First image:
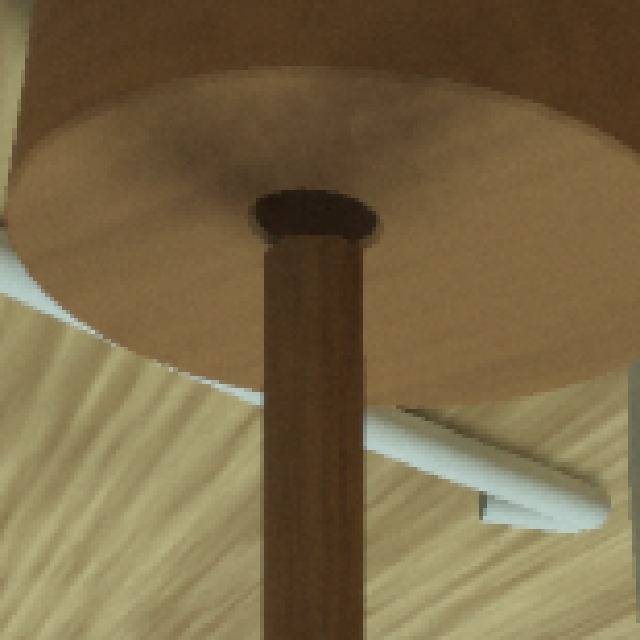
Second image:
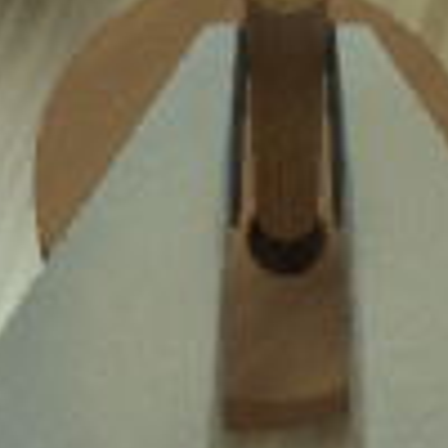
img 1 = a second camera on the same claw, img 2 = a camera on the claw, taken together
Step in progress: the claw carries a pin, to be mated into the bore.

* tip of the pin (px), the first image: (313, 248)
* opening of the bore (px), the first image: (315, 224)
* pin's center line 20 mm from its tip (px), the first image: (313, 485)
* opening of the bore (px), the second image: (285, 236)
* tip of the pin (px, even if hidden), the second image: (286, 211)
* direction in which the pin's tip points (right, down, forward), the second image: [0.00, 0.35, 0.94]
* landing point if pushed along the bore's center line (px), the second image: (286, 212)
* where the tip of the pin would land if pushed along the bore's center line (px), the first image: (314, 243)
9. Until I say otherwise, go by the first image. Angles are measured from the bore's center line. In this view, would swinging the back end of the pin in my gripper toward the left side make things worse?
No
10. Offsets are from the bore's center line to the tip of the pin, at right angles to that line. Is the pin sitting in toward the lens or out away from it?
out
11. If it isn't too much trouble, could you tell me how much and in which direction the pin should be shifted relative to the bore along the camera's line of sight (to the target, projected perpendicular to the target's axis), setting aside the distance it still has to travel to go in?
3.2 mm toward the camera
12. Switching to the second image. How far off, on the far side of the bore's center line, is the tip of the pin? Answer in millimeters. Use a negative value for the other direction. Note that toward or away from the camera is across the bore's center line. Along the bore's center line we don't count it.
+3.1
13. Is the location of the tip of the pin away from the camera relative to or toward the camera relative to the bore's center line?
away
